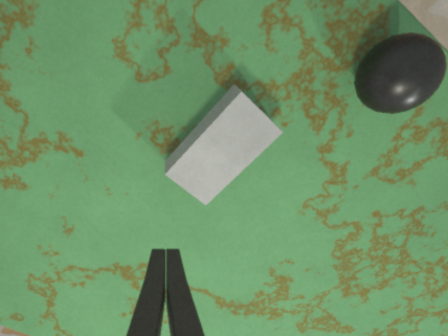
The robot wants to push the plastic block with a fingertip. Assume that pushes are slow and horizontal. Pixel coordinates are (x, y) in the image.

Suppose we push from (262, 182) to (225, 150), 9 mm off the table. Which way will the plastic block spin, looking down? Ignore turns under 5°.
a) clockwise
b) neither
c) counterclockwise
b
